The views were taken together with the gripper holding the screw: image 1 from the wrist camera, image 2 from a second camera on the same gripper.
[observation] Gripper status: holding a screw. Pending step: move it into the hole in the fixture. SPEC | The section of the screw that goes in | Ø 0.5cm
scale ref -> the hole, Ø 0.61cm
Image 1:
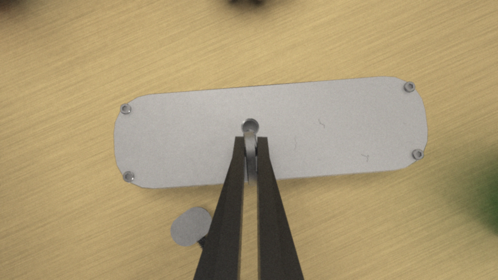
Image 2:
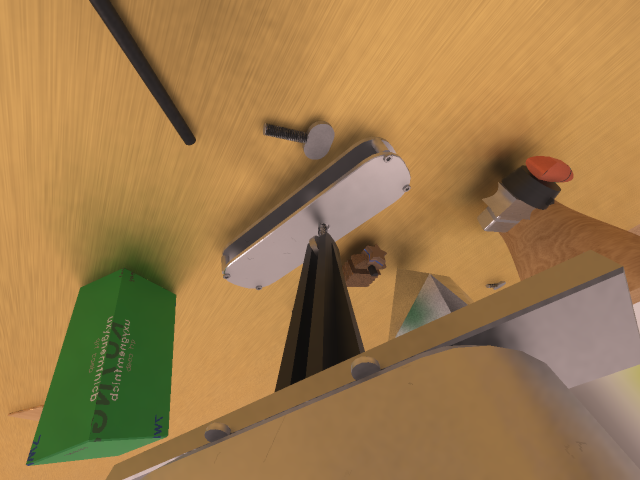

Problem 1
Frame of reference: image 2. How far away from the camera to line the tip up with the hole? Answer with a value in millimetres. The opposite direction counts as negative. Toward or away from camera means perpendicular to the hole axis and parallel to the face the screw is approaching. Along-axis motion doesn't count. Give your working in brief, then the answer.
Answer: Tip at [322, 226], hole at [324, 228]
Gap along the axis ≈ 1.1 mm
Pushed straight in, it lands at [321, 225]
Its miss has a component of 3.7 px nearer to the camera
Scale that way ≈ 1.14 px/mm
Offset = 3.7 / 1.14 = 3.2 mm
=> 3.2
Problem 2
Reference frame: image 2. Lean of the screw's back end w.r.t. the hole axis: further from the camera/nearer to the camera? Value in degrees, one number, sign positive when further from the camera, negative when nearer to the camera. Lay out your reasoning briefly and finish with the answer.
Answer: Tip at [322, 226]
10 mm back along its center line: [322, 235]
If it were straight, that would be at [327, 240]
The difference has a component of 4.6 px nearer to the camera
At about 1.15 px/mm, that's 4.6 / 1.15 = 4.0 mm
Its back end leans asin(4.0 / 10) = 24° that way, so its tip points further from the camera
=> -24
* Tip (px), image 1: [249, 135]
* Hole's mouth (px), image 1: [250, 127]
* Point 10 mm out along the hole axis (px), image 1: [250, 123]
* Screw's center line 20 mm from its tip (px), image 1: [250, 153]
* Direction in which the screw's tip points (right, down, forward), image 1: [-0.01, -0.32, 0.95]
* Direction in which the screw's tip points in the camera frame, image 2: [-0.02, -0.51, 0.86]
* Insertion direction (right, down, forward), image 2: [-0.27, -0.75, 0.60]
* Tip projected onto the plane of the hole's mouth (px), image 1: [249, 135]
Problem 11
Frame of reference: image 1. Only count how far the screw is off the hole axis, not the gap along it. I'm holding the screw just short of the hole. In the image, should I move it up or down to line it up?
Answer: up
